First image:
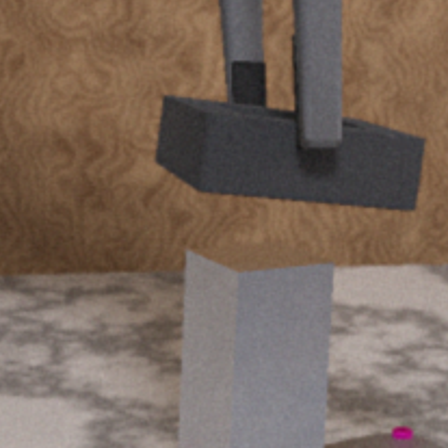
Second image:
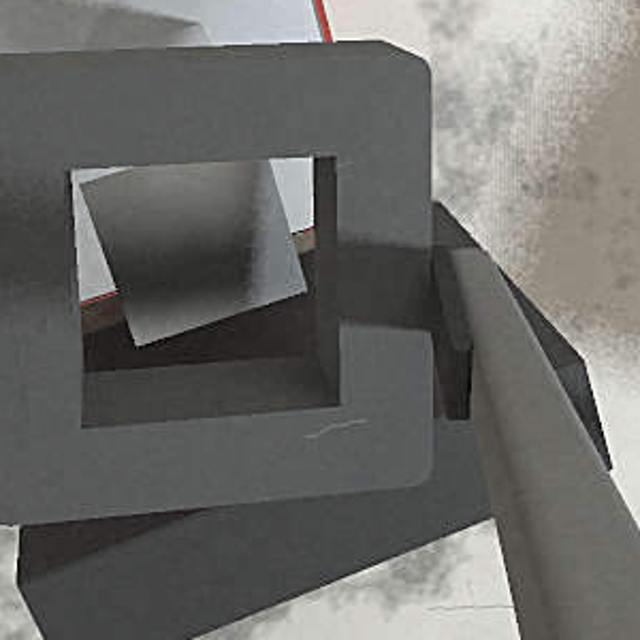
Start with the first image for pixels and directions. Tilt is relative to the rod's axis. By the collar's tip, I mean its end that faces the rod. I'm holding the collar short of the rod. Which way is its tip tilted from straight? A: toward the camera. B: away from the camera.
A
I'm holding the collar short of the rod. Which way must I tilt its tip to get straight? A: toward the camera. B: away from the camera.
B
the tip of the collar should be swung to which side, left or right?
right
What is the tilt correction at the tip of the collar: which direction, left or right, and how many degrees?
Right, 5°
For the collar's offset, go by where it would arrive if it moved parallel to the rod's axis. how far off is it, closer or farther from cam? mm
farther, 2.2 mm
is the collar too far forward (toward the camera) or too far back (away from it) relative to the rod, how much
too far back, 2.2 mm
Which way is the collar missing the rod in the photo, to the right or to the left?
It's missing it to the right.
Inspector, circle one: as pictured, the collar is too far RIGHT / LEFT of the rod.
Right
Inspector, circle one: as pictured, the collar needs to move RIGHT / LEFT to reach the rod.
Left
